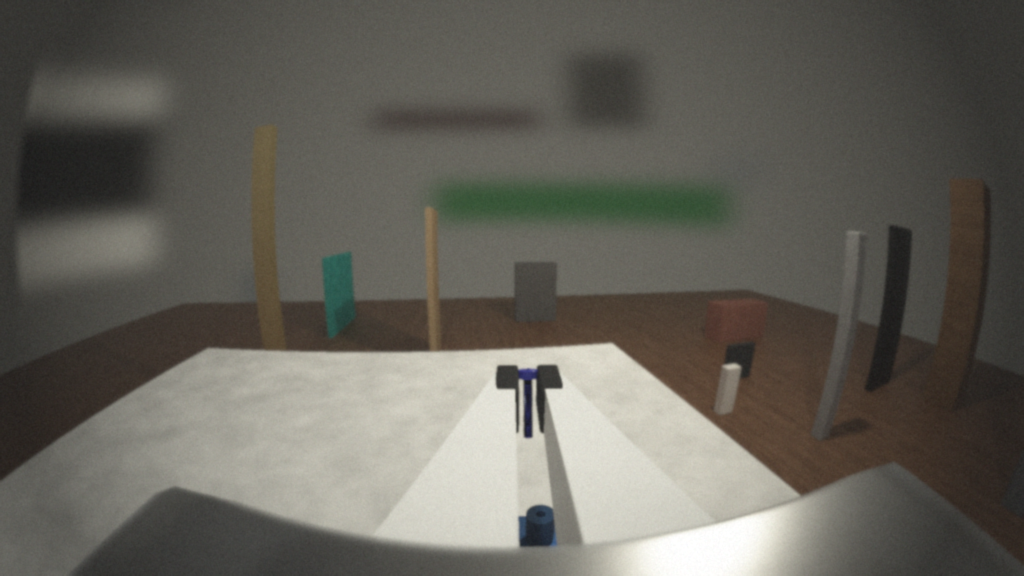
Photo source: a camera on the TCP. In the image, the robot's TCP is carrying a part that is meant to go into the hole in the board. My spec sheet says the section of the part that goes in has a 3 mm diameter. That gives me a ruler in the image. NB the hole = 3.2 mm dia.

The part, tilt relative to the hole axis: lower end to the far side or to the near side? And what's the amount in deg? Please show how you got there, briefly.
Lower end at [528, 437]
20 mm back along its center line: [527, 371]
If it were straight, that would be at [529, 376]
The difference has a component of 6.4 px to the far side
At about 1.37 px/mm, that's 6.4 / 1.37 = 4.7 mm
Its back end leans asin(4.7 / 20) = 14° that way, so its lower end points to the near side
=> Near side, 14 deg
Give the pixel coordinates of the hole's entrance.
[540, 514]
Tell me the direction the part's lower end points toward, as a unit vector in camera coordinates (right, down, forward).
[0.01, 1.00, -0.07]
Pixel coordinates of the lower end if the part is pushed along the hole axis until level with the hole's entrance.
[526, 512]
